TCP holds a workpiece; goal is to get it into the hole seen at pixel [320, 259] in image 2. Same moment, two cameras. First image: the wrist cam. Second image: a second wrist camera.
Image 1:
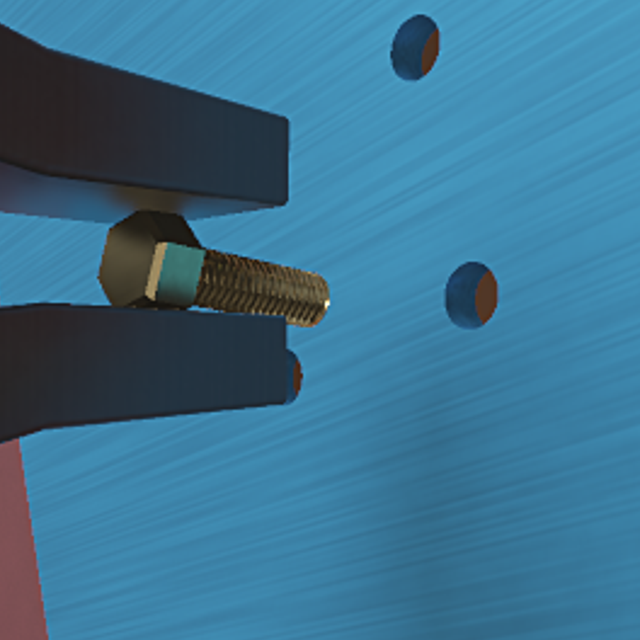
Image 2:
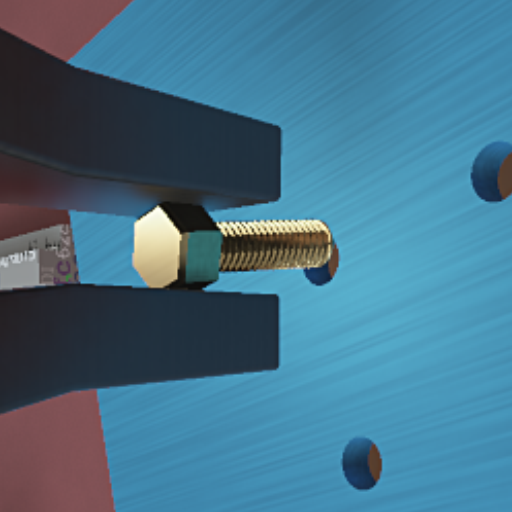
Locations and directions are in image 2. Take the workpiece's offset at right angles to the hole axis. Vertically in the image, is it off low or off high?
High

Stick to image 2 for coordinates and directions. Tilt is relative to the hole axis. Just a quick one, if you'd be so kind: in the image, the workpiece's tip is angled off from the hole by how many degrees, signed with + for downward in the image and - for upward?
-6°

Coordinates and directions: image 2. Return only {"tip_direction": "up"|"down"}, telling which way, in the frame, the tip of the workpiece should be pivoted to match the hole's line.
{"tip_direction": "down"}

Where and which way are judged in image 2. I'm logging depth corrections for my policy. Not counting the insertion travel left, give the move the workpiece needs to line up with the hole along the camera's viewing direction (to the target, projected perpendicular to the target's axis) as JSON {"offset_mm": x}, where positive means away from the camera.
{"offset_mm": 11.3}

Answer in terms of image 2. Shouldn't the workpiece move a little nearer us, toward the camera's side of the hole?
No

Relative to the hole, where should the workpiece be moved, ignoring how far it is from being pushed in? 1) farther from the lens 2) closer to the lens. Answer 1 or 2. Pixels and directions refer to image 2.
1
